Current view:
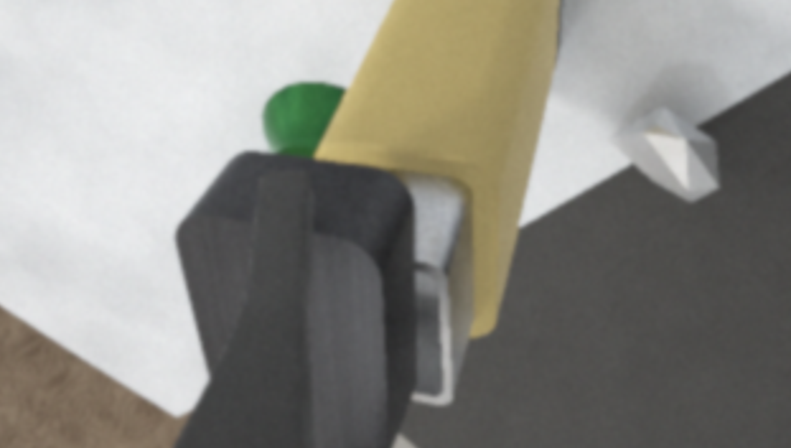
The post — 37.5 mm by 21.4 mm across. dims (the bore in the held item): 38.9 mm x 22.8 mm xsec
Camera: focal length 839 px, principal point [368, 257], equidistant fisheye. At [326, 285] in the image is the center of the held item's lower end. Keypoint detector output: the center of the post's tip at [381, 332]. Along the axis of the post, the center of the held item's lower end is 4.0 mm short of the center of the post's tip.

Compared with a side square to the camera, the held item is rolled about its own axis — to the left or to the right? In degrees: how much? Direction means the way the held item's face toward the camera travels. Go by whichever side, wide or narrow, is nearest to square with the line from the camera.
left, 25°
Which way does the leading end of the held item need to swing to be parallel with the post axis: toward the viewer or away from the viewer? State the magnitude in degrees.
toward, 10°
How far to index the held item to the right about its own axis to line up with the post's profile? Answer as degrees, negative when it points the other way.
0
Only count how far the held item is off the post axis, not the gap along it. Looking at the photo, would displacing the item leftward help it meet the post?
No
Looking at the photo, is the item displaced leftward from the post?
Yes
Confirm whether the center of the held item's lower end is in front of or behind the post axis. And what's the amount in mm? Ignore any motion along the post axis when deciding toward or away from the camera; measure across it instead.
in front, 13 mm
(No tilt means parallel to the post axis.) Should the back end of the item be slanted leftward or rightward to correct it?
It should be slanted rightward.
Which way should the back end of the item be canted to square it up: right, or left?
It should be canted right.
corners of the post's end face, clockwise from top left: [295, 240], [446, 265], [452, 407], [332, 383]
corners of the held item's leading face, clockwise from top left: [220, 144], [415, 170], [417, 403], [261, 369]
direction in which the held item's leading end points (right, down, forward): [0.31, -0.62, 0.72]
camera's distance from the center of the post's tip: 12.8 cm
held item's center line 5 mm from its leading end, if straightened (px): [314, 314]
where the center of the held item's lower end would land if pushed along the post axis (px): [335, 263]
